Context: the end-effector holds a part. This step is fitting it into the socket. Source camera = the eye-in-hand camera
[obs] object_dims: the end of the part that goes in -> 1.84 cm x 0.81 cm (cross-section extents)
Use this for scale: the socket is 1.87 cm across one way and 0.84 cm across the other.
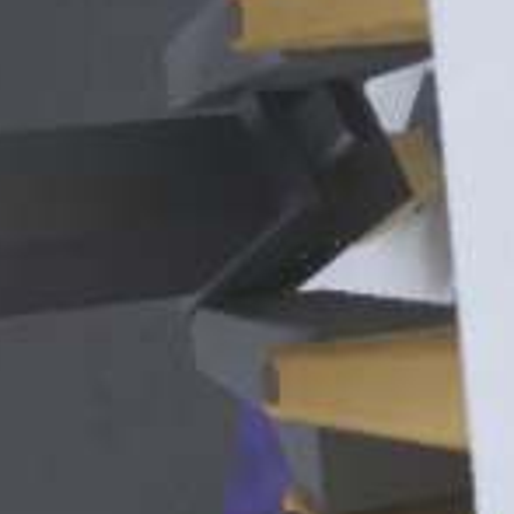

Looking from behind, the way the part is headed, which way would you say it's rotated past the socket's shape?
Clockwise.
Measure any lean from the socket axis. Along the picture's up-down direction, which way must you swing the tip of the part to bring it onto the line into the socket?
Downward
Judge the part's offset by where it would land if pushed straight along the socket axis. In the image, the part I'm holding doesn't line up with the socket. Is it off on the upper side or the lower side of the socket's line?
lower
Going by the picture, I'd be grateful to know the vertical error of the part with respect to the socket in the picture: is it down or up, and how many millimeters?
Down, 6.6 mm
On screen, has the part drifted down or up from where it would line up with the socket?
Down
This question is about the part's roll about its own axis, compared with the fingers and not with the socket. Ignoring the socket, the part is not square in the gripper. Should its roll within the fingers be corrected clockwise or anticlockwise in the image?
Clockwise
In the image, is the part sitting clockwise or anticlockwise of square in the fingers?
anticlockwise
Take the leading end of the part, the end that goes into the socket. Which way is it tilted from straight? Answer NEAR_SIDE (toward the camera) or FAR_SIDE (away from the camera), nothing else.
FAR_SIDE
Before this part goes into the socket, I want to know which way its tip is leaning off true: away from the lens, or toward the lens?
Away from the lens
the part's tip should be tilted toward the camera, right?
yes
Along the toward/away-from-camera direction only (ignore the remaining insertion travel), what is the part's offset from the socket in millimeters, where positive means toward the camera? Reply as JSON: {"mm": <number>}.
{"mm": -3.2}
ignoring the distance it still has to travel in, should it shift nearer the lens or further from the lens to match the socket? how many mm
nearer the lens, 3.2 mm
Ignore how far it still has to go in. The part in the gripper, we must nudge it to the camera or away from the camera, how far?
To the camera, 3.2 mm.
